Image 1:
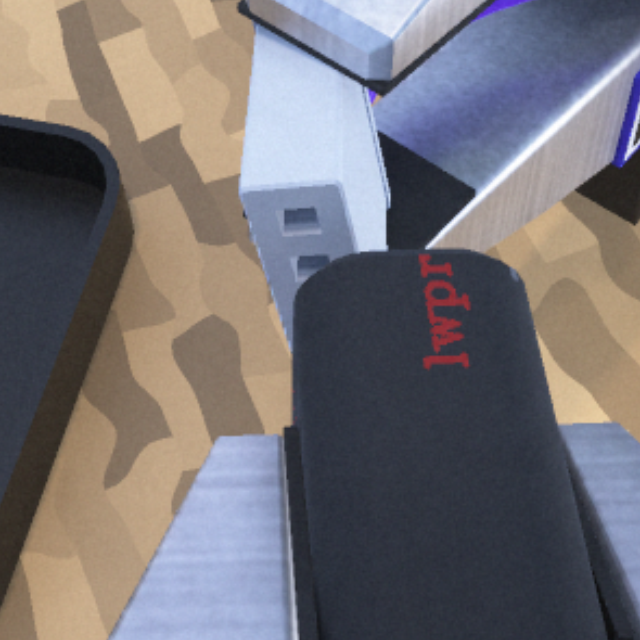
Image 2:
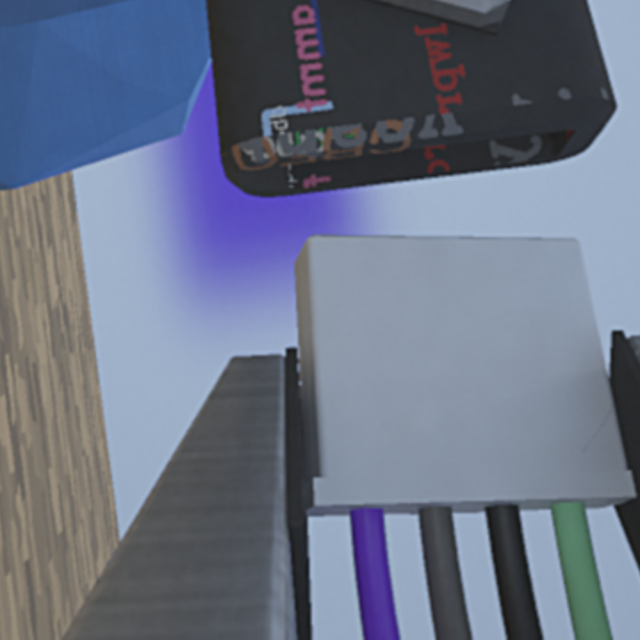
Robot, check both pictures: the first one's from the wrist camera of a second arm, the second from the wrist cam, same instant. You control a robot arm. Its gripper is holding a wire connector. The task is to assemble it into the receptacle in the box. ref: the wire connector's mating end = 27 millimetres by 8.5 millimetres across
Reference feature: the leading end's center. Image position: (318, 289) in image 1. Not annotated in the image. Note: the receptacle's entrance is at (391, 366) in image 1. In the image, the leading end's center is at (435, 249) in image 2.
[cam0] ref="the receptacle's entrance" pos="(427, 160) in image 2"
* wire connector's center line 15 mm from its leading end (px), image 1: (323, 160)
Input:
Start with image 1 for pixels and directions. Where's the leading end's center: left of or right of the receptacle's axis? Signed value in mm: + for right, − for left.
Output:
-5.4
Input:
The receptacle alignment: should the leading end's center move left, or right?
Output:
right
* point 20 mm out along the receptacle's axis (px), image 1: (365, 171)
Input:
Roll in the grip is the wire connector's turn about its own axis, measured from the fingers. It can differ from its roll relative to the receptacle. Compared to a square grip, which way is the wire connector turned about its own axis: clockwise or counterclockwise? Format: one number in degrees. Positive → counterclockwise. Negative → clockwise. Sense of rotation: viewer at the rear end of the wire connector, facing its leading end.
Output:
-11
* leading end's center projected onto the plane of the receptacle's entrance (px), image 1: (325, 369)
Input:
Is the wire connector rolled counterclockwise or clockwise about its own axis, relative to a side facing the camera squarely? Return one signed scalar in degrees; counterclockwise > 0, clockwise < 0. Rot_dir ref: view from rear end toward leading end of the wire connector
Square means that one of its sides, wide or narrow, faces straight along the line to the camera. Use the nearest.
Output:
-12
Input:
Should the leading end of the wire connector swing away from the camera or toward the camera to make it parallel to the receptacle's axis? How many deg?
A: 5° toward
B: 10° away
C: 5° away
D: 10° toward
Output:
C
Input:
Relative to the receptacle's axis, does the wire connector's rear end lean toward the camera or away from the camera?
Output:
away
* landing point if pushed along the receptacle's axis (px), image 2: (421, 176)
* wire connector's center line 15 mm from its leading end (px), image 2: (456, 412)
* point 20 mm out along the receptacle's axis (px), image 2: (468, 379)
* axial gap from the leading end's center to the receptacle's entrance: 7.4 mm
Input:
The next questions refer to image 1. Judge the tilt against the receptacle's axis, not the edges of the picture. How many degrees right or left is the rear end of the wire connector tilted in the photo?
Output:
6° right.
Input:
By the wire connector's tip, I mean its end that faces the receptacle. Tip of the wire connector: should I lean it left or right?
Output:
Right.
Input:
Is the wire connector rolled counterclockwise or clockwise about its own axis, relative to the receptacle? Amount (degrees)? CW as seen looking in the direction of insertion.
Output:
clockwise, 11°
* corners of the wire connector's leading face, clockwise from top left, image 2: (307, 233), (582, 237), (548, 264), (292, 262)
